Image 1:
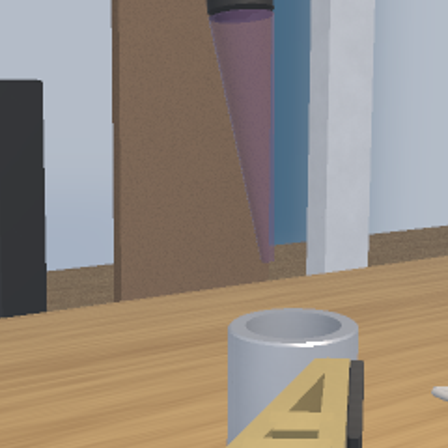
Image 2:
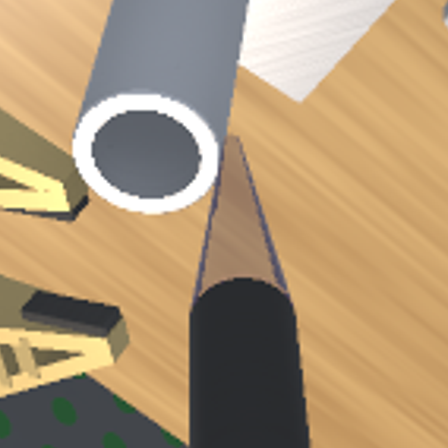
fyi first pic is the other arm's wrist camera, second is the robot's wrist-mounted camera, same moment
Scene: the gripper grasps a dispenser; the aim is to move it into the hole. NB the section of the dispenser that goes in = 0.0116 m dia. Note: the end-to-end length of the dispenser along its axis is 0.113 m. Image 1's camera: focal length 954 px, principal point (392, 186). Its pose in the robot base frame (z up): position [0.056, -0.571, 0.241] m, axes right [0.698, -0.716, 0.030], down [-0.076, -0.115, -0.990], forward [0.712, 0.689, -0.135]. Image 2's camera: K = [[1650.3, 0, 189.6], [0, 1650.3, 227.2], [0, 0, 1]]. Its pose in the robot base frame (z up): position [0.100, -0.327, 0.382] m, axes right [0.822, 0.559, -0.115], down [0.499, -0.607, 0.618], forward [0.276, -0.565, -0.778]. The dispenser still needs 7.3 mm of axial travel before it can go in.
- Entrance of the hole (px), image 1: (293, 324)
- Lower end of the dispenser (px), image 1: (268, 261)
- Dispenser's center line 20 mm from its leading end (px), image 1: (255, 148)
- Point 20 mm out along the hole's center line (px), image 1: (295, 203)
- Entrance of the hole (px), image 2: (146, 155)
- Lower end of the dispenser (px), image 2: (231, 142)
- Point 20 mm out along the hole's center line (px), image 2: (125, 244)
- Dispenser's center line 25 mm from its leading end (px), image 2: (237, 235)
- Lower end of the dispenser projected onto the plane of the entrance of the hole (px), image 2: (236, 111)
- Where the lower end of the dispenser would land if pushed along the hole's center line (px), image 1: (267, 301)
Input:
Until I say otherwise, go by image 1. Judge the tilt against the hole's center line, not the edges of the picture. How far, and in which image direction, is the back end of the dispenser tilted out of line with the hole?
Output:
6.9° to the left
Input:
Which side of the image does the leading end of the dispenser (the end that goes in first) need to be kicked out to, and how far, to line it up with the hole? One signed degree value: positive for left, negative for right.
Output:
6.9°
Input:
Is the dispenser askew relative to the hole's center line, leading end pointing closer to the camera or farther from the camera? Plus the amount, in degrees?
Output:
9.2° closer
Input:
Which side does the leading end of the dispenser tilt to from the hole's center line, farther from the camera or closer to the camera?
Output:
Closer
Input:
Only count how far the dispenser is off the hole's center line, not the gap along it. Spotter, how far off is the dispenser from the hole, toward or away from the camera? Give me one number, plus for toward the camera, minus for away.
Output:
-14 mm
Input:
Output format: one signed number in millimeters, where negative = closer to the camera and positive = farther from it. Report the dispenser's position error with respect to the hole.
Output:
14
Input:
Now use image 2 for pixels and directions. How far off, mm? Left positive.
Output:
-11 mm
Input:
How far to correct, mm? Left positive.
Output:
11 mm
